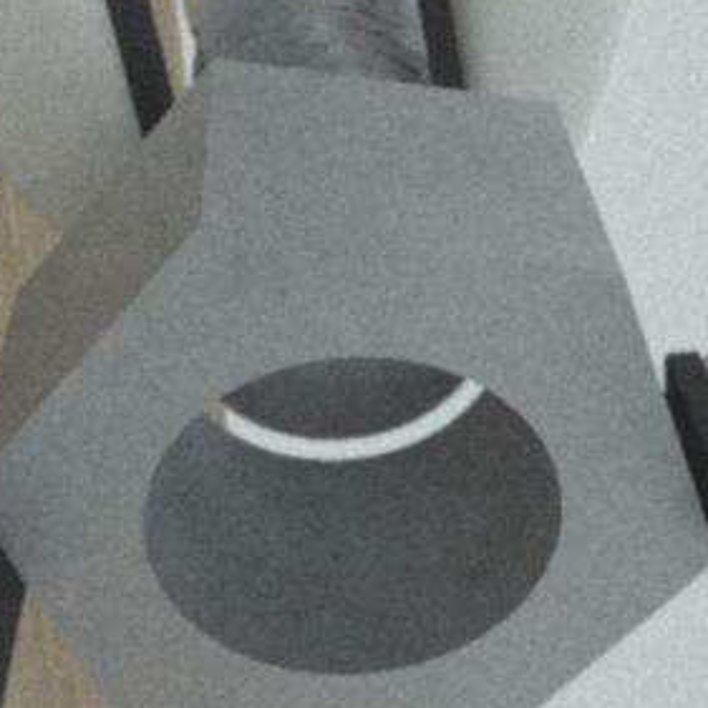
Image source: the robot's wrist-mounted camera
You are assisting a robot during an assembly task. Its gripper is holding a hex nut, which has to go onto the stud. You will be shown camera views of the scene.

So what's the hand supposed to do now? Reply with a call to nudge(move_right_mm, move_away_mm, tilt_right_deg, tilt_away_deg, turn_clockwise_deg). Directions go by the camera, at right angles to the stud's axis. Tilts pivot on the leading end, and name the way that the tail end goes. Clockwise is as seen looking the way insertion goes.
nudge(0.1, 0.0, 0, 0, 0)
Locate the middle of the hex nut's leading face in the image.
(337, 324)
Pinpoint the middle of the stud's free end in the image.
(337, 319)
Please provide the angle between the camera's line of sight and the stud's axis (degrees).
35 degrees
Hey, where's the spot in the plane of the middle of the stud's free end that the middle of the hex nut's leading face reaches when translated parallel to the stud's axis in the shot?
(337, 319)
